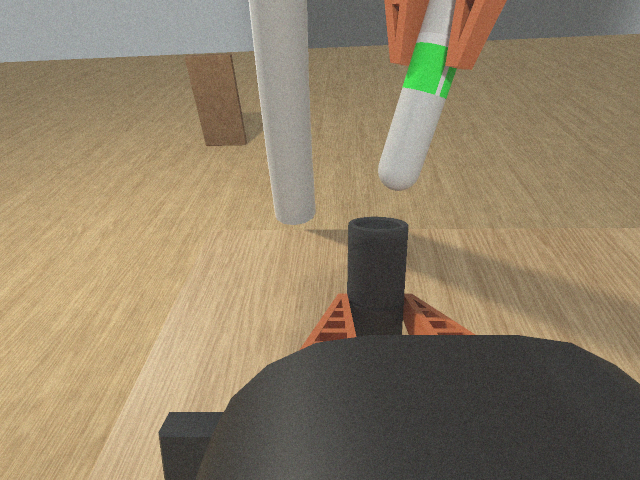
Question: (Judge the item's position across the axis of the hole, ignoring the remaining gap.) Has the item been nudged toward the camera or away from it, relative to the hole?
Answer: Toward it
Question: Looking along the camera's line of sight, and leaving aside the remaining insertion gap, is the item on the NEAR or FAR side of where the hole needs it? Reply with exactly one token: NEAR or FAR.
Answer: NEAR
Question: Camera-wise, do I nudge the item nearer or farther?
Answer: farther
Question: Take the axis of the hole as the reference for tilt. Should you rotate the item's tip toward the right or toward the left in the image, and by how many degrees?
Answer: Toward the right, 15°
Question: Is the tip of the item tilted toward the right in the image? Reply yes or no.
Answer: no
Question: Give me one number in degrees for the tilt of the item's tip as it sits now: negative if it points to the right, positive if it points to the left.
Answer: +15°
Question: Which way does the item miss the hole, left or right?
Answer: right
